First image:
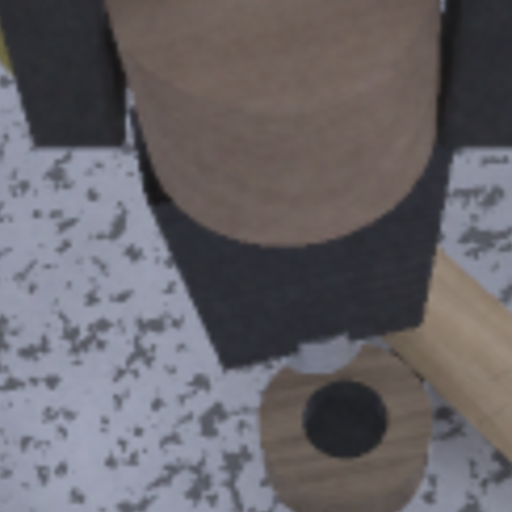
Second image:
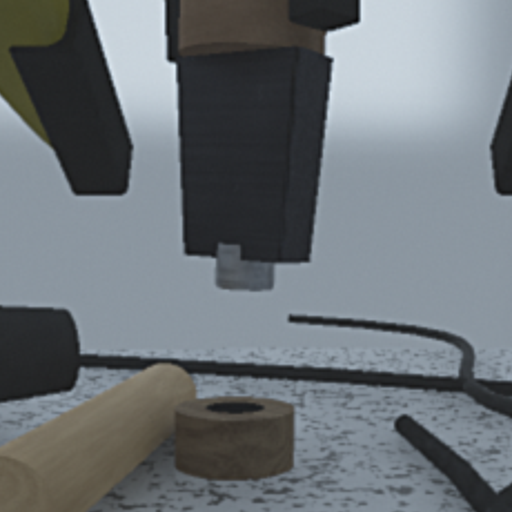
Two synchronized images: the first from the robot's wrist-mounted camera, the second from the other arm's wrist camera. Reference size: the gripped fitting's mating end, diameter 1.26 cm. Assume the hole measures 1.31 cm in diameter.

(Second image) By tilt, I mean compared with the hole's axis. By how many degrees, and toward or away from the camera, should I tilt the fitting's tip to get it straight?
2.0 degrees, toward the camera.
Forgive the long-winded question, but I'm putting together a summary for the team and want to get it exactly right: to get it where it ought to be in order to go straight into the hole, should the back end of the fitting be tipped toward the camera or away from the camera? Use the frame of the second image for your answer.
Away
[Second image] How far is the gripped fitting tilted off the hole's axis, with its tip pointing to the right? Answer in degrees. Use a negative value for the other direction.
-1.4
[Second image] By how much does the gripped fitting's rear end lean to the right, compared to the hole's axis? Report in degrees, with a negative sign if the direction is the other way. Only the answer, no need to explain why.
+1.4
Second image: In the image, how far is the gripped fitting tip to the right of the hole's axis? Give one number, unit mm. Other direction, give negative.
+2
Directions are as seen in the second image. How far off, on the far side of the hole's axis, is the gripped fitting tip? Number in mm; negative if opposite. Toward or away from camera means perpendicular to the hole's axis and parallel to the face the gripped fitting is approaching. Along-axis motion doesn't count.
-3
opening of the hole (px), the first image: (345, 419)
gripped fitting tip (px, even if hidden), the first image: (317, 334)
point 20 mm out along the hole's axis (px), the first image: (345, 360)
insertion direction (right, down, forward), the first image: [0.04, 0.43, 0.90]
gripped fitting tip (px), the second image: (244, 288)
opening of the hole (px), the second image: (235, 407)
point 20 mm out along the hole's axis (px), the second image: (236, 316)
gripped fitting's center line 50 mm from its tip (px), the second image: (253, 43)
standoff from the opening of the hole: 26 mm
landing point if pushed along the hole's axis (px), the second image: (243, 410)
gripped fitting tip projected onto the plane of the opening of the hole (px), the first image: (320, 415)
